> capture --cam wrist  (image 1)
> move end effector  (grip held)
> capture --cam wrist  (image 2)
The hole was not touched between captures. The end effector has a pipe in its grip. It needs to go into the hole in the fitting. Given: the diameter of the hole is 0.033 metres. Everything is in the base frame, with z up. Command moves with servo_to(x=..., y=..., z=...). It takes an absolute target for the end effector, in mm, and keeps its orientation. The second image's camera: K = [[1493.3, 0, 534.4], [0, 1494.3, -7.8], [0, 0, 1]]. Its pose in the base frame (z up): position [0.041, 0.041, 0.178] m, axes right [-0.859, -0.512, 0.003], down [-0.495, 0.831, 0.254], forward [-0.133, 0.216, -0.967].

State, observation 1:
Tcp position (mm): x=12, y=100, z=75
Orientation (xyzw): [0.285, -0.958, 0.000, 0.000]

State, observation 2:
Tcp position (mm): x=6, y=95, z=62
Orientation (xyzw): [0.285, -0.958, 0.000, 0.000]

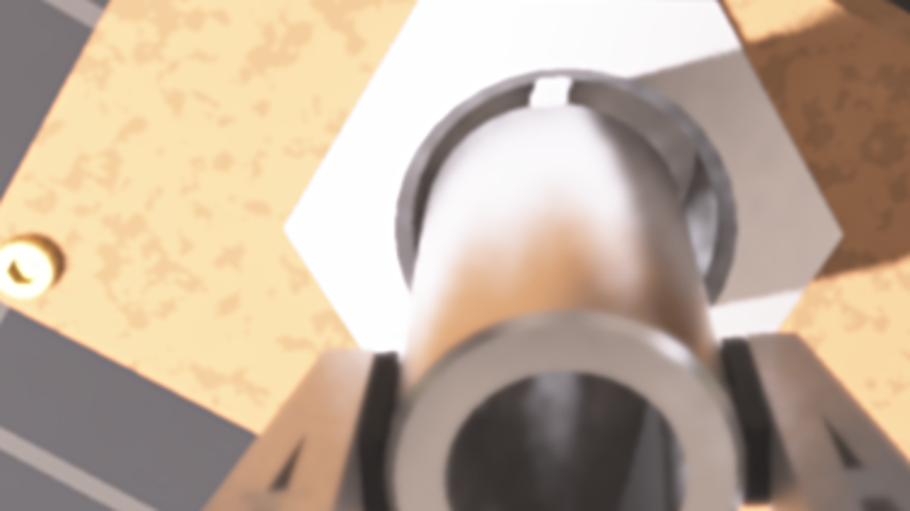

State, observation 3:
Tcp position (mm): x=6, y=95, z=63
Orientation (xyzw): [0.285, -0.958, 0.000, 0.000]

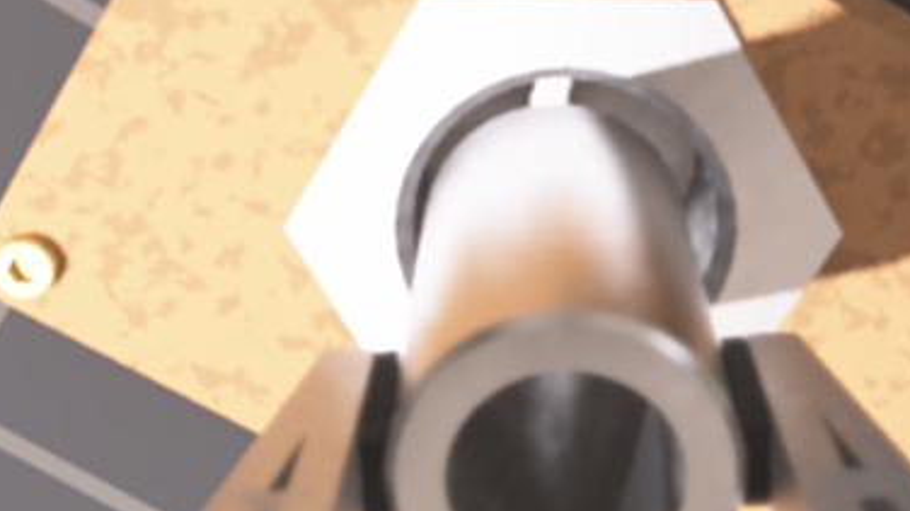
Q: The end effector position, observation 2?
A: x=6, y=95, z=62

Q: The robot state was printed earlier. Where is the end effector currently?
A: x=6, y=95, z=63

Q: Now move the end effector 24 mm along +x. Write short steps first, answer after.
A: Now at x=6, y=95, z=63
Move by x=24, y=0, z=0
x: 6 + 24 = 30
y: 95 + 0 = 95
z: 63 + 0 = 63
So: servo_to(x=30, y=95, z=63)
